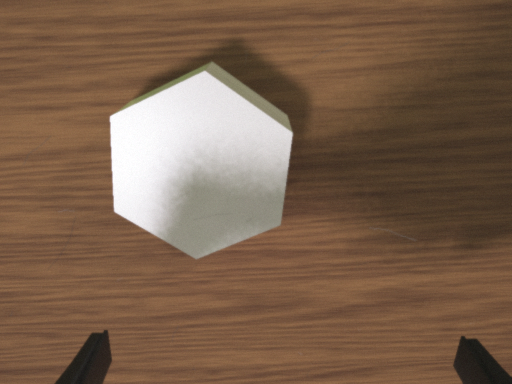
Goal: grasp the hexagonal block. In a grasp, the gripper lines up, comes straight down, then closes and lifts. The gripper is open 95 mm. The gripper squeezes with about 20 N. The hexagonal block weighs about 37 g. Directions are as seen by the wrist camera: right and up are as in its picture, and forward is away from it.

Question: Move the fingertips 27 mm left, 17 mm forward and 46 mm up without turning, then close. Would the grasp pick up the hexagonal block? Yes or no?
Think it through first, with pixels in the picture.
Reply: Open fingertips: (43, 179) and (345, 185)
Their height above the table: 6 mm
Way in: clear.
The fingers overlap it by 14 mm from their tips.
Width at the pads: 48 mm
Once gripped, the pads press on it head-on.
Weight: about 37 g
Center of mass: (204, 161), 9 mm horizontally from the middle of where it's gripped
The pads can hold that.
Answer: Yes

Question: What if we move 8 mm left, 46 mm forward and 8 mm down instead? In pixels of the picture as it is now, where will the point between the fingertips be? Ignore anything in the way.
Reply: (256, 323)

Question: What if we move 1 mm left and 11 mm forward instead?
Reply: (278, 335)

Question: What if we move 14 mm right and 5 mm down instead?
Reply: (336, 366)
